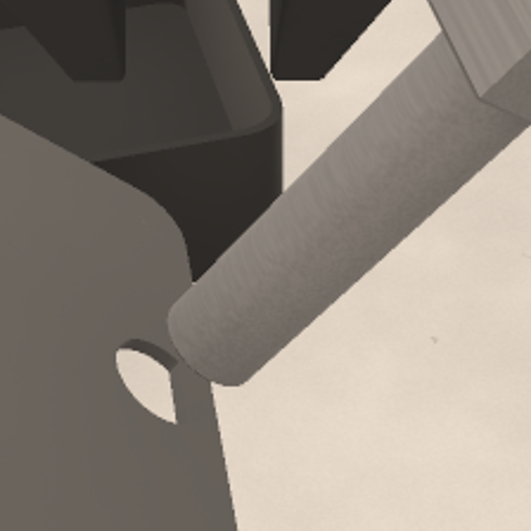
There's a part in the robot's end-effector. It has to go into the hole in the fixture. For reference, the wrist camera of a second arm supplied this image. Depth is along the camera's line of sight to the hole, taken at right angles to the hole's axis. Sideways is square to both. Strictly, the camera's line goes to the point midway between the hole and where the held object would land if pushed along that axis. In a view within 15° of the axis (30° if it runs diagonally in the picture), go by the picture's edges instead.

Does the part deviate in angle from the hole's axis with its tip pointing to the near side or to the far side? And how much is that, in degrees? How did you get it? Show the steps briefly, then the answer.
Tip at (207, 346)
50 mm back along its center line: (397, 163)
If it were straight, that would be at (402, 153)
The difference has a component of 9.7 px to the near side
At about 2.01 px/mm, that's 9.7 / 2.01 = 4.8 mm
Its rear end leans asin(4.8 / 50) = 6° that way, so its tip points to the far side
Final answer: far side, 6°
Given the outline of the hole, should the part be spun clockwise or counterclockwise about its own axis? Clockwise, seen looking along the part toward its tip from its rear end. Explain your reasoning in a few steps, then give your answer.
Across its tip, its midline runs from (195, 310) to (218, 384)
Matched to the hole, that would run from (203, 312) to (210, 381)
So it's rolled about 13° counterclockwise
Final answer: clockwise
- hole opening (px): (159, 380)
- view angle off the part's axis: 55°
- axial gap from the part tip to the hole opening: 11.8 mm
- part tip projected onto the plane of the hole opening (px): (167, 385)
